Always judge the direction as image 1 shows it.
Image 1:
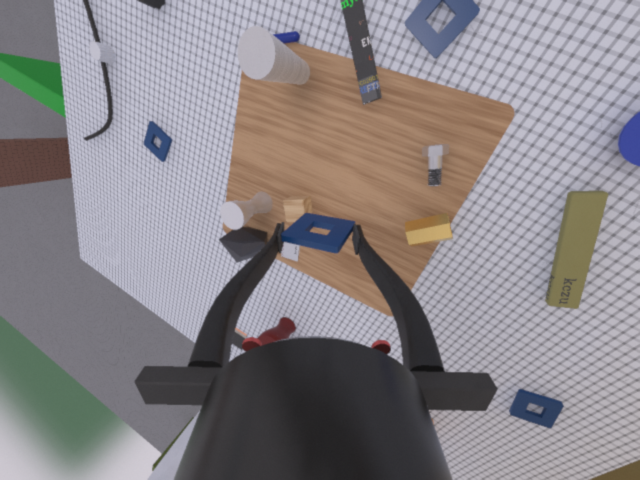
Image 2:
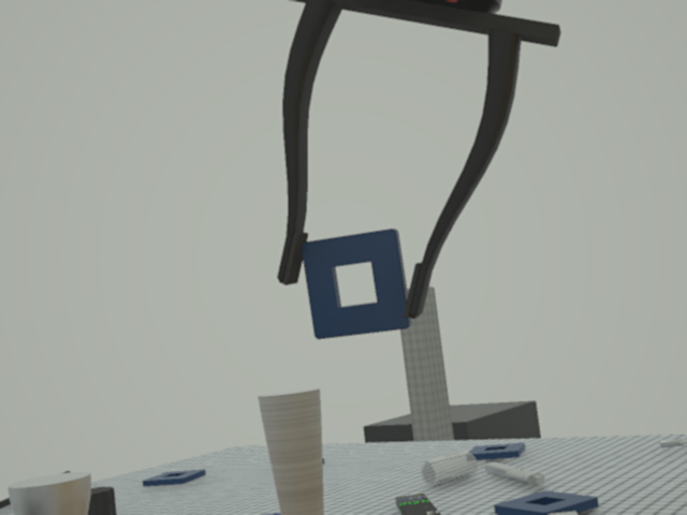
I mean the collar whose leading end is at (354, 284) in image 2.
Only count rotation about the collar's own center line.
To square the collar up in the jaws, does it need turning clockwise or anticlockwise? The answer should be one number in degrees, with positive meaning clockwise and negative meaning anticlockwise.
-22
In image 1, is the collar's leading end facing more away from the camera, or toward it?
Away
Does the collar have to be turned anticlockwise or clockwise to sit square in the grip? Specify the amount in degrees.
22 degrees anticlockwise
